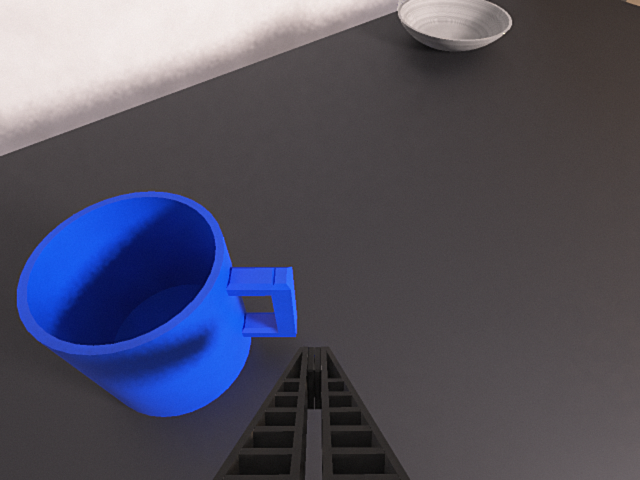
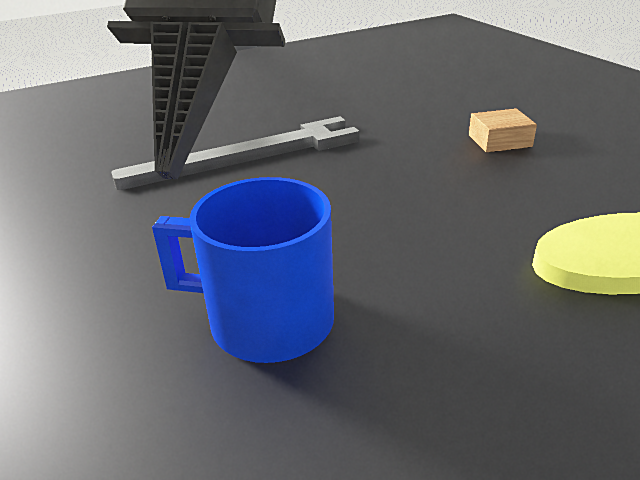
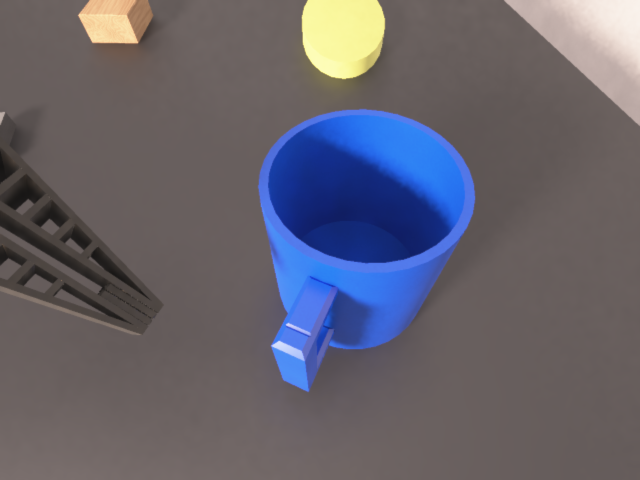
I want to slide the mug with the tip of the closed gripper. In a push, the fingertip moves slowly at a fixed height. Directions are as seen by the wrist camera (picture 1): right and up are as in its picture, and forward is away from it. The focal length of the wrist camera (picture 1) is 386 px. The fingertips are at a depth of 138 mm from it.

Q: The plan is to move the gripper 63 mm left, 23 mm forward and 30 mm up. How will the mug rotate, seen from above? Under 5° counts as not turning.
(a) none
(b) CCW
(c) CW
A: a
